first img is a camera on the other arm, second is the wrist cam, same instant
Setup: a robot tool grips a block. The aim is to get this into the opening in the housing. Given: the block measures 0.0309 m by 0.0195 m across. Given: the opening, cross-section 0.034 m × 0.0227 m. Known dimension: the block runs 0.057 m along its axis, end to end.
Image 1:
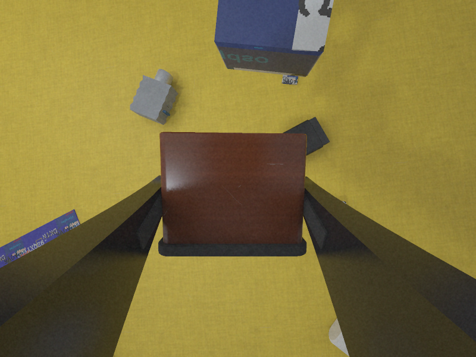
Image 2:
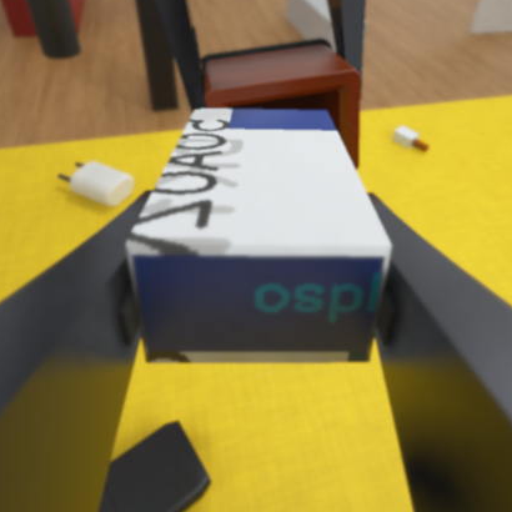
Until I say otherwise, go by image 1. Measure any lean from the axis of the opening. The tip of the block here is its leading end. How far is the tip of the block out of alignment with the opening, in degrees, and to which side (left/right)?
7 degrees, left
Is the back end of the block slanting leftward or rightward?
It slants rightward.
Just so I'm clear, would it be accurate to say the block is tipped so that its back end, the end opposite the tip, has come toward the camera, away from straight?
Yes
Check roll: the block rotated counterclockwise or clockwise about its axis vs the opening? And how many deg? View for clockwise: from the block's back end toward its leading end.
8 degrees clockwise
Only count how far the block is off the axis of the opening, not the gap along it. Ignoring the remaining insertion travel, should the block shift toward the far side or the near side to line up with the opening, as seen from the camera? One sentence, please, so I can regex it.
It should shift toward the far side.
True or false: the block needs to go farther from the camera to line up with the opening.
True
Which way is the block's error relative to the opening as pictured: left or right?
Right
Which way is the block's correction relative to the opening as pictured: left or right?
Left
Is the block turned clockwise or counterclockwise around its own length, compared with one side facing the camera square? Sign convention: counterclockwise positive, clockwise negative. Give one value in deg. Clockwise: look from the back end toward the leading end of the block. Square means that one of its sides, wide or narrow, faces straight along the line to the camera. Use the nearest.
-2
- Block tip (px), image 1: (266, 63)
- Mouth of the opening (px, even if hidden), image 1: (233, 137)
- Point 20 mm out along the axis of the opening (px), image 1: (234, 84)
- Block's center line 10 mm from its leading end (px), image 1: (271, 29)
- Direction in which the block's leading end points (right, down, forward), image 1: [-0.14, 0.97, 0.19]
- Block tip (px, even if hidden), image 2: (261, 147)
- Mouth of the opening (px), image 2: (288, 135)
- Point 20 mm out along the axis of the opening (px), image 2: (302, 165)
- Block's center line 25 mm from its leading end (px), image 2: (260, 194)
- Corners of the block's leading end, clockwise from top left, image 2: (199, 110), (322, 113), (317, 180), (203, 178)
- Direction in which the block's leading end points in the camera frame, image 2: [-0.02, -0.45, 0.89]
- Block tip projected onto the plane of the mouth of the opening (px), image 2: (250, 113)
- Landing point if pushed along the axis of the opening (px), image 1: (264, 135)
